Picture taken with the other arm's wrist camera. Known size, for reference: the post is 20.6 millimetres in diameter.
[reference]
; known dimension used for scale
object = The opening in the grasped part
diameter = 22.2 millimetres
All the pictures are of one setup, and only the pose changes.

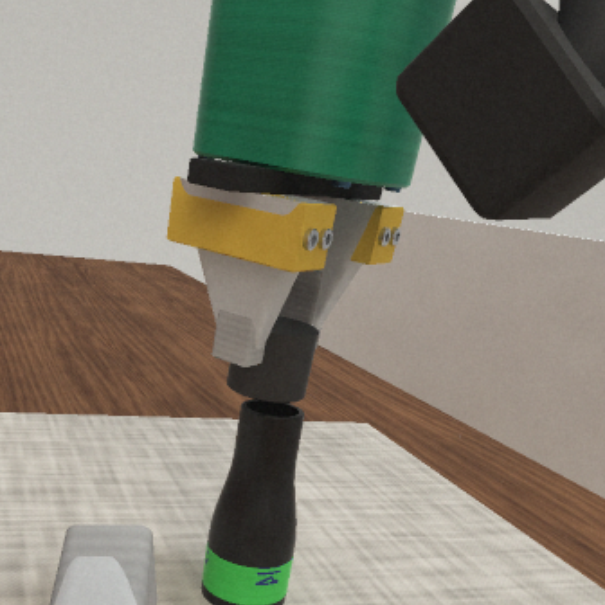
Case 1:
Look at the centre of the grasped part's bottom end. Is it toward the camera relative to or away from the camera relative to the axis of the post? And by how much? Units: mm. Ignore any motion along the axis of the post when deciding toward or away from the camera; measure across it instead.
8.6 mm away
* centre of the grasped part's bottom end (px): (265, 389)

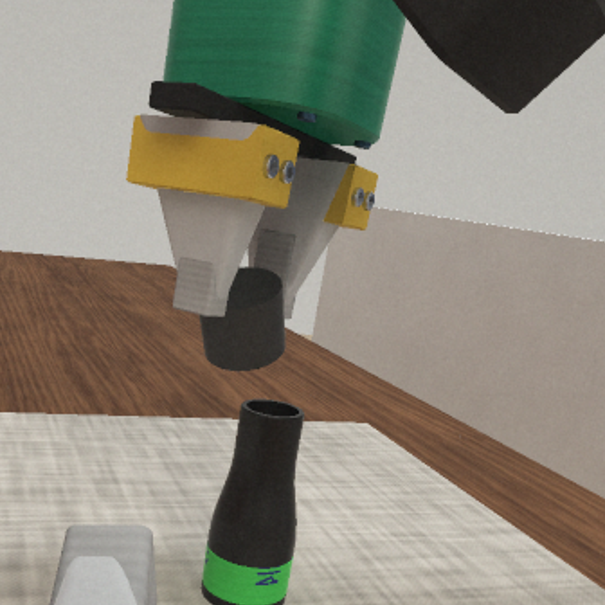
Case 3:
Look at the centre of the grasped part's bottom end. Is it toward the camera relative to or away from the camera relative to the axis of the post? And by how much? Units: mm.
7.8 mm away
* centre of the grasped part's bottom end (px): (245, 348)
